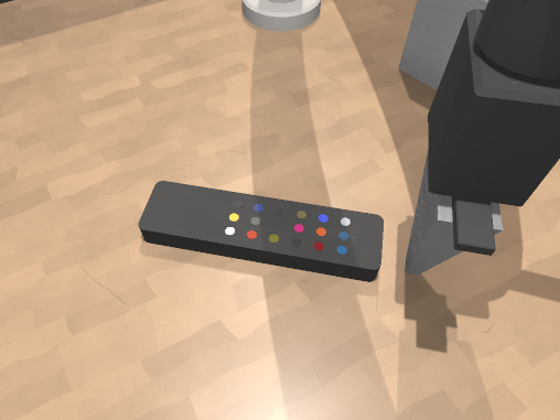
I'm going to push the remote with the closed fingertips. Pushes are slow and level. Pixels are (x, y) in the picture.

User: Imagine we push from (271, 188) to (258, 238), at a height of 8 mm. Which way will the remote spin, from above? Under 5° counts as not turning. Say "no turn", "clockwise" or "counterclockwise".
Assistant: no turn
